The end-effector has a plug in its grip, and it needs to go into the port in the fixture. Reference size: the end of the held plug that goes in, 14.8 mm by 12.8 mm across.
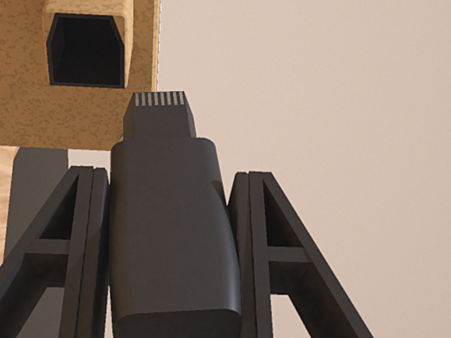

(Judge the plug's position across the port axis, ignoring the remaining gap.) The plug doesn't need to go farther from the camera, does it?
No, it doesn't.

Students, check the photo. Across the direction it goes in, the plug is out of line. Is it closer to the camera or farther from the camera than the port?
Farther

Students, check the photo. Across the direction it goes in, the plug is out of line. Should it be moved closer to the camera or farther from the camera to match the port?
Closer

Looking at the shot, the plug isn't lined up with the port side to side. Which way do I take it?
Left

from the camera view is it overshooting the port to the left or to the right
to the right

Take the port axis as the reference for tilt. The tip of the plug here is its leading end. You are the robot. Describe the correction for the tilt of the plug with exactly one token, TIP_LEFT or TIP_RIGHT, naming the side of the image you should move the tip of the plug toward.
TIP_RIGHT

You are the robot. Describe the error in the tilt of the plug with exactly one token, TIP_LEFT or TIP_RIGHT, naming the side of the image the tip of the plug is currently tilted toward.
TIP_LEFT
